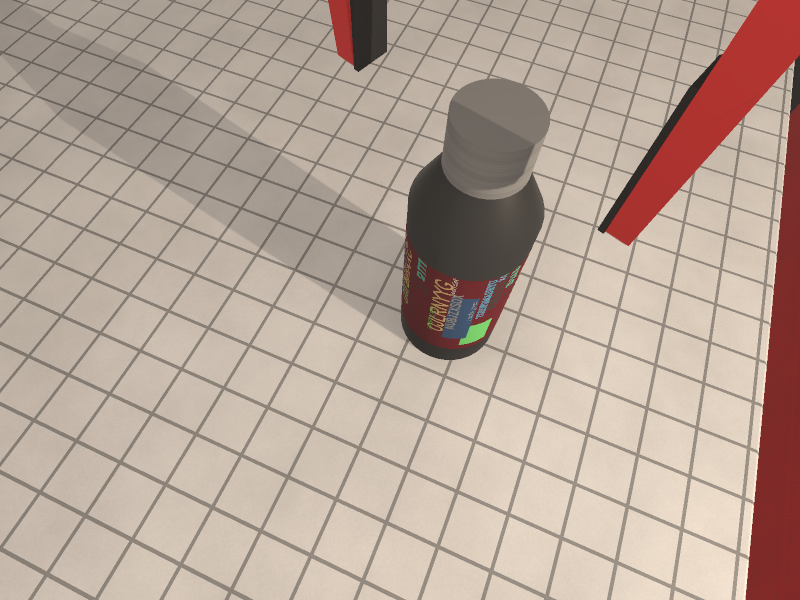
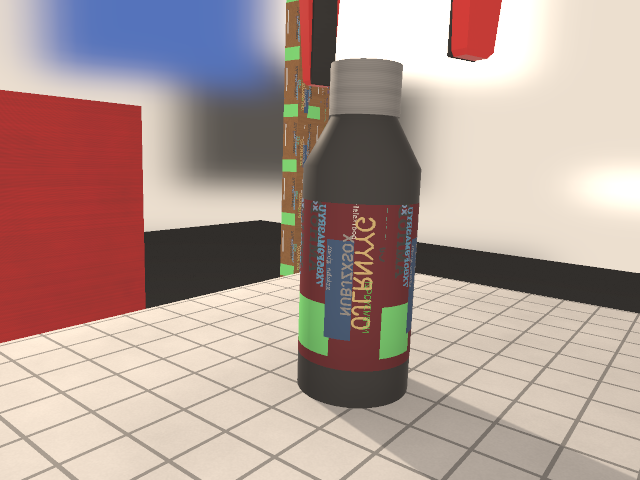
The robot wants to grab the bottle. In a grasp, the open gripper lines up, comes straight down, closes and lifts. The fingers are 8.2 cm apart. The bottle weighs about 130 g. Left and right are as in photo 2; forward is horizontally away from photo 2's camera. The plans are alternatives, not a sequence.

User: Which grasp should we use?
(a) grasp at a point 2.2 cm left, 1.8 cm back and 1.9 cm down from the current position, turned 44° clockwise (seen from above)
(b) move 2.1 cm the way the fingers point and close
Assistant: (b)
